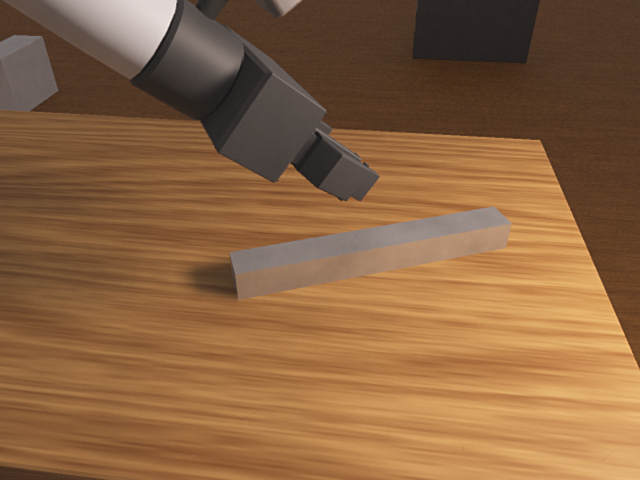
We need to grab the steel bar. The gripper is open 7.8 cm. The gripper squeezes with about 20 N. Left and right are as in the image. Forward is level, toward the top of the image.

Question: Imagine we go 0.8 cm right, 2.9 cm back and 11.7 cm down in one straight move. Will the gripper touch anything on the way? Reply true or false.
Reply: true
